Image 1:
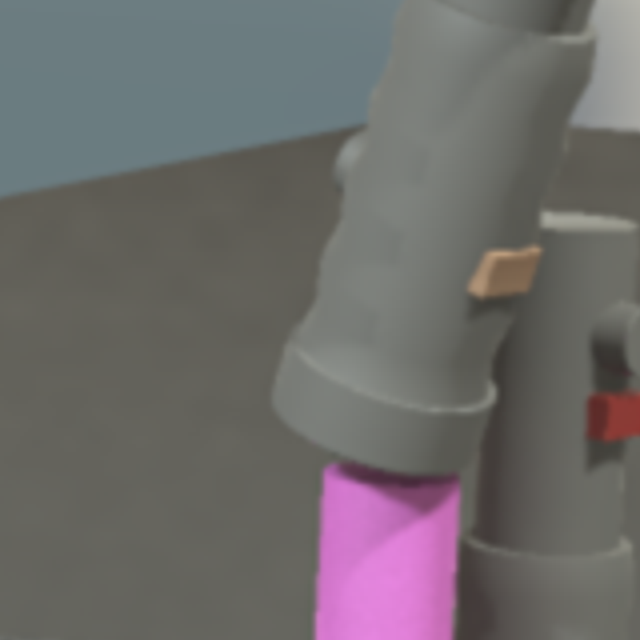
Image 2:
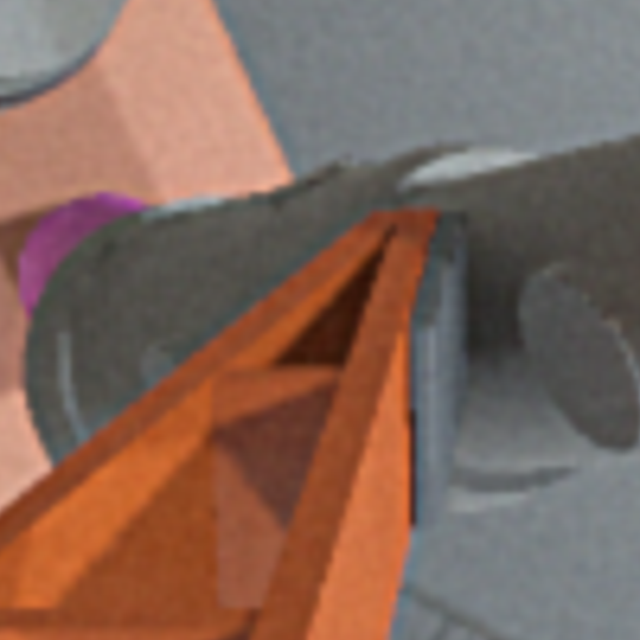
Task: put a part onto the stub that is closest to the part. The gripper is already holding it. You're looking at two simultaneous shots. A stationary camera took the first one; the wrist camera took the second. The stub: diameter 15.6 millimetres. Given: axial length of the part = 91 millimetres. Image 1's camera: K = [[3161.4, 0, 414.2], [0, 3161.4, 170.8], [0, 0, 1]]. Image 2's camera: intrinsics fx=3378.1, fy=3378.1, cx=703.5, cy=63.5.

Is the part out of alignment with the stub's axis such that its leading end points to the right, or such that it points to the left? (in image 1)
left
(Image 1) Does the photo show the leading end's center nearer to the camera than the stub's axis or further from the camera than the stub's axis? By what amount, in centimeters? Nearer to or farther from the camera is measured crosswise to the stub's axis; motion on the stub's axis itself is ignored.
0.2 cm nearer
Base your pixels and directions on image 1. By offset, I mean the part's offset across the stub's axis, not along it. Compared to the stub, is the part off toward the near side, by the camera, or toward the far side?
Toward the near side, 2 mm.
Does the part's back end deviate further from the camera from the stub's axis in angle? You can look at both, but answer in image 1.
no
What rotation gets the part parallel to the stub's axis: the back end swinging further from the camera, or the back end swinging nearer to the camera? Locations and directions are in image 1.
further
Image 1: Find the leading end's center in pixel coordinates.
(373, 426)
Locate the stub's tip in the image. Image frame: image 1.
(392, 473)
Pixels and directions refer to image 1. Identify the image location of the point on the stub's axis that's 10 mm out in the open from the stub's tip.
(396, 387)
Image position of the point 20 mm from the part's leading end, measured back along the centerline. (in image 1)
(423, 267)
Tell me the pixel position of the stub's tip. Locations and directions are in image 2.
(159, 321)
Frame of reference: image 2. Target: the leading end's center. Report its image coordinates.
(180, 369)
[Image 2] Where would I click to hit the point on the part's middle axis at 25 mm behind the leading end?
(319, 348)
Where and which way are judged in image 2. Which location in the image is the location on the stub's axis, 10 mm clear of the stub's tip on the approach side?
(171, 330)
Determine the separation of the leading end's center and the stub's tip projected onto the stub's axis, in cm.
0.6
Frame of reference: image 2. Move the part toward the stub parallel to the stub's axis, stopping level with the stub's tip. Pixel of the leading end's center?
(173, 363)
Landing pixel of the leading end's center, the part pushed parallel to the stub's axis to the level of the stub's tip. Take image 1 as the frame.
(370, 476)
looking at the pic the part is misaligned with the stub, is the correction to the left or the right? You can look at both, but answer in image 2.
to the left
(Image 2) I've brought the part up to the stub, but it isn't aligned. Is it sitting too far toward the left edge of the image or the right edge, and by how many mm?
The right edge, 1 mm
